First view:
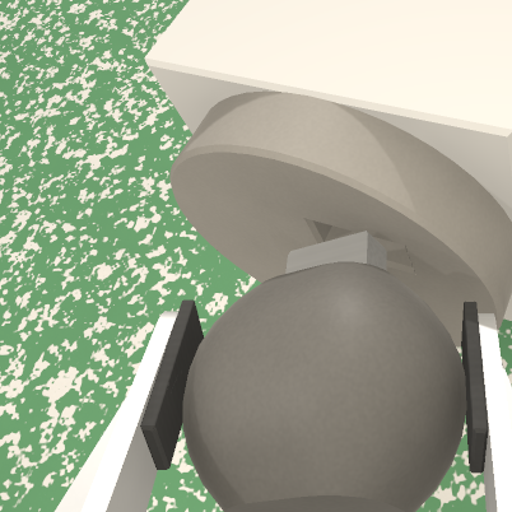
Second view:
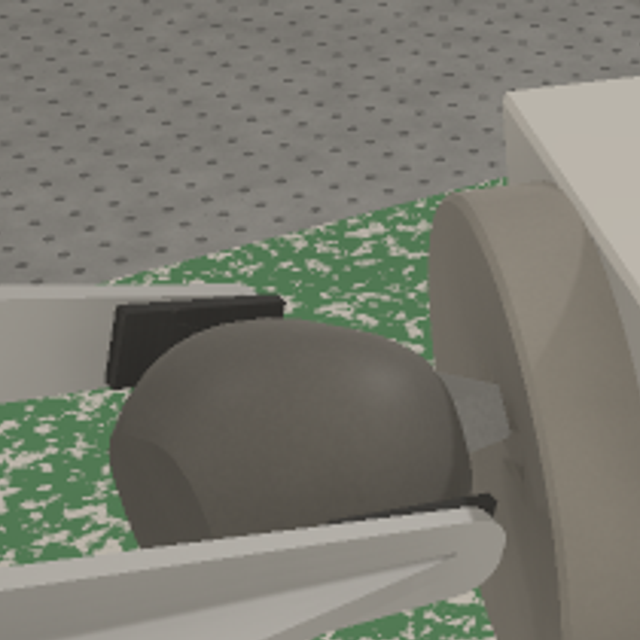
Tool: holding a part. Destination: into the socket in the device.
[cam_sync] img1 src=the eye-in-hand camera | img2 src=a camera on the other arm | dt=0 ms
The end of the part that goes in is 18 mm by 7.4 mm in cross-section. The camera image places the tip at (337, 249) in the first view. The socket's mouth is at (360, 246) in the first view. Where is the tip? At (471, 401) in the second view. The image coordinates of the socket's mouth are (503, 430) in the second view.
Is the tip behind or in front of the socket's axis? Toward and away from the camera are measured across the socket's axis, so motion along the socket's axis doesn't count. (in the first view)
in front

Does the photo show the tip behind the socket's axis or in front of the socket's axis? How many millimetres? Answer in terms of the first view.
in front, 2.8 mm

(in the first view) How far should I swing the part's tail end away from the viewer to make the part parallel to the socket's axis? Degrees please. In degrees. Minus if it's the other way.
10

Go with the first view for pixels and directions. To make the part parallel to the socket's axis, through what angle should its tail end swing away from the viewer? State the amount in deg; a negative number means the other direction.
10

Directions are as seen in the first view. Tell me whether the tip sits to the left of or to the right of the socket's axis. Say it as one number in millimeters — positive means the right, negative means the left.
-3.8

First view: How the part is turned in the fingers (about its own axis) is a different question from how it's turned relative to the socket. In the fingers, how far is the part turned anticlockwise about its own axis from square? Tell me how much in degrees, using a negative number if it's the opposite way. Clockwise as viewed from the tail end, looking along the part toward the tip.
27

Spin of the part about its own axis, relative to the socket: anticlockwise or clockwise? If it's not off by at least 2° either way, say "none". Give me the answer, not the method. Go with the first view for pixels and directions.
anticlockwise

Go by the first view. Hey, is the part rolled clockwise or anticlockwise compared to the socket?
anticlockwise
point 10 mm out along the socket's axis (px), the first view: (339, 290)
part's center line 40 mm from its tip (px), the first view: (320, 468)
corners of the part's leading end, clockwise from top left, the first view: (290, 251), (366, 230), (384, 247), (310, 266)
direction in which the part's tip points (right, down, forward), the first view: [0.01, -0.78, 0.63]
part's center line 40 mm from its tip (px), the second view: (214, 502)
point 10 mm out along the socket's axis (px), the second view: (433, 442)
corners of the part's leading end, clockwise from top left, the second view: (432, 370), (498, 384), (510, 433), (445, 418)
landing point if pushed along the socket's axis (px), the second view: (497, 397)
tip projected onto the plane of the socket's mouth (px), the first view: (345, 233)

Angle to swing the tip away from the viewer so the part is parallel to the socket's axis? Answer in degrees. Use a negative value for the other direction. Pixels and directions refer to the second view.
-19

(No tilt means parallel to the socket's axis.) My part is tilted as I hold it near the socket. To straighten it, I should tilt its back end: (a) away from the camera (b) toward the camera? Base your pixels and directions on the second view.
a
